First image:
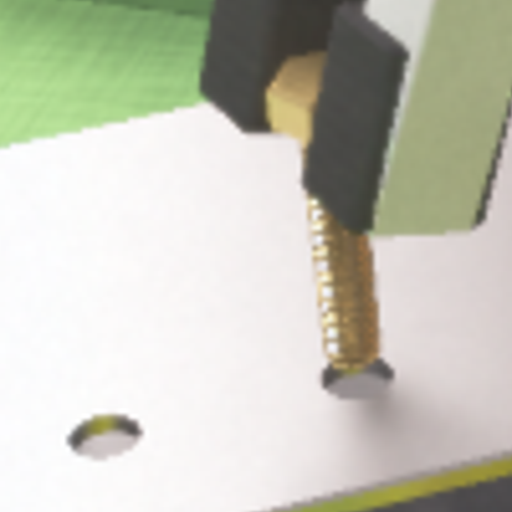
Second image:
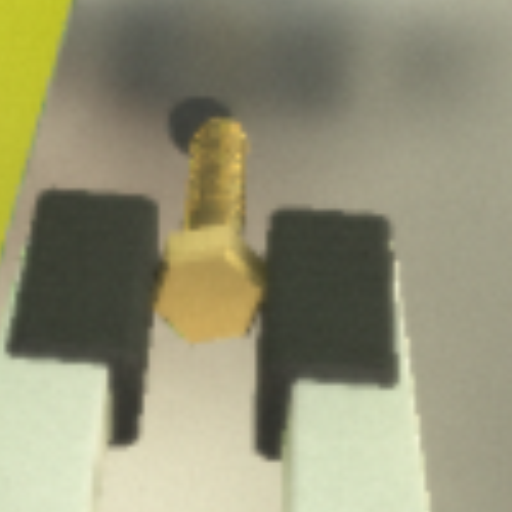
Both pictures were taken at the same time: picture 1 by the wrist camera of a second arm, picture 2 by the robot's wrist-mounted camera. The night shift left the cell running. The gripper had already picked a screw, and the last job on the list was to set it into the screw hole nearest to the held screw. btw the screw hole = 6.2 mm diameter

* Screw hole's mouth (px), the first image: [356, 376]
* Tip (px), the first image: [353, 352]
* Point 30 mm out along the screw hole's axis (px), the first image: [321, 52]
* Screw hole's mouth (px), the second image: [200, 127]
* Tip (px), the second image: [220, 142]
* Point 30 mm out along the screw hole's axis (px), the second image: [179, 312]
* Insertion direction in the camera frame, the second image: [0.03, -0.46, 0.89]
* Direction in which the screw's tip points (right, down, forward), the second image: [0.03, -0.46, 0.89]
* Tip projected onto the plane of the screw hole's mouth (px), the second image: [220, 137]
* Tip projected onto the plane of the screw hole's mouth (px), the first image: [354, 362]

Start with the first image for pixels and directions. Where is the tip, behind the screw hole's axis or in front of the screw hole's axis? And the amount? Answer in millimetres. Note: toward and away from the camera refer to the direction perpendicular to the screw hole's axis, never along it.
2.0 mm behind

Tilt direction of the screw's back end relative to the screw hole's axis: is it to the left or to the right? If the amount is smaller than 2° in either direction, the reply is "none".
none
